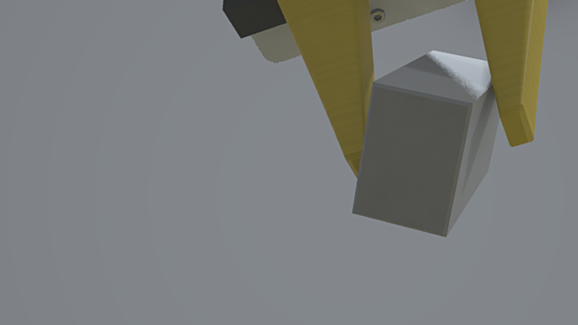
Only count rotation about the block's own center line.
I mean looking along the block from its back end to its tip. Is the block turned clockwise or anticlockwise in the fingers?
Anticlockwise
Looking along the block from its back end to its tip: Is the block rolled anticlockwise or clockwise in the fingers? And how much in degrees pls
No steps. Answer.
Anticlockwise, 28°
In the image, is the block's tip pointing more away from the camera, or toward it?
Toward
